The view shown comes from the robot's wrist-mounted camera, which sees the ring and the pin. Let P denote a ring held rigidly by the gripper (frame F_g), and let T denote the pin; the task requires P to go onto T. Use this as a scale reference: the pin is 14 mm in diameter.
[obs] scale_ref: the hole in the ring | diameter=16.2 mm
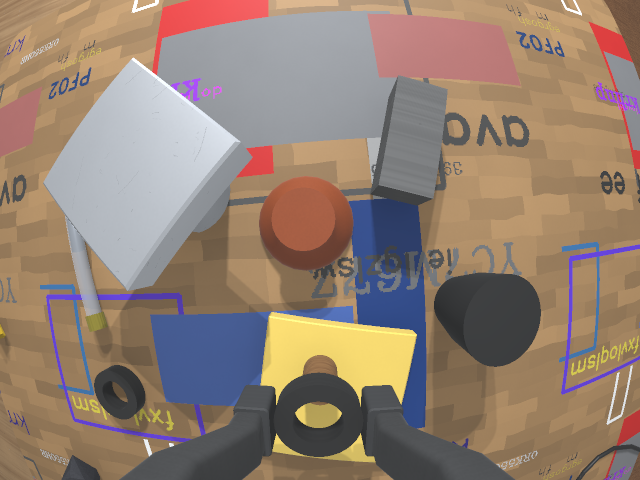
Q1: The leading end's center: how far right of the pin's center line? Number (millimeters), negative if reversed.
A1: -0.3
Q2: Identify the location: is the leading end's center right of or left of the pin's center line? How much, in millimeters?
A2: left, 0.3 mm
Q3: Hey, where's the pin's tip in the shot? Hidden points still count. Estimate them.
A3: [319, 388]
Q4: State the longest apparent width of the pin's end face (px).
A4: 39 px
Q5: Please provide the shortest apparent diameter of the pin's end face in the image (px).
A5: 33 px
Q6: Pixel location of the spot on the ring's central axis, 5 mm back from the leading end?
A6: [318, 416]
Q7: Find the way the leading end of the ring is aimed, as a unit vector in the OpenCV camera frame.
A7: [0.00, 0.00, 1.00]
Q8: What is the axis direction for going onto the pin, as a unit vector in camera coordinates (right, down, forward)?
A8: [0.01, 0.02, 1.00]
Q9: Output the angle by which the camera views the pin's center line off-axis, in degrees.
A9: 25°
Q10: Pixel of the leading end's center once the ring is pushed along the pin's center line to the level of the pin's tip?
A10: [318, 395]
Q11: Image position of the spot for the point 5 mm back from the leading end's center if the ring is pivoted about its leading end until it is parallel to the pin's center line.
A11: [318, 415]
